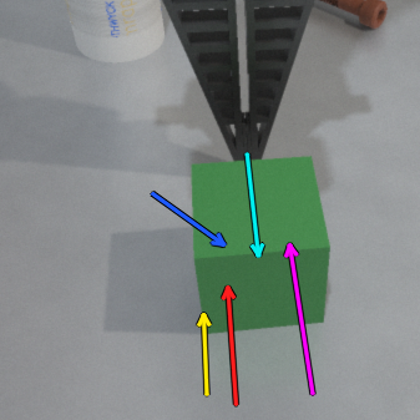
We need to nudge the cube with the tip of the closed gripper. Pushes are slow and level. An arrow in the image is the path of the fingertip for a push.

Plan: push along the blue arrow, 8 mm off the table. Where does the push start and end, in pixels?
From (152, 193) to (223, 244)

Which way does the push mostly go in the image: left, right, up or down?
right

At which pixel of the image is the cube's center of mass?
(258, 244)

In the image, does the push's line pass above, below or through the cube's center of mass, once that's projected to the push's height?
Through it

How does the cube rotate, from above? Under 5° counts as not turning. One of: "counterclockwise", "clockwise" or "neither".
neither
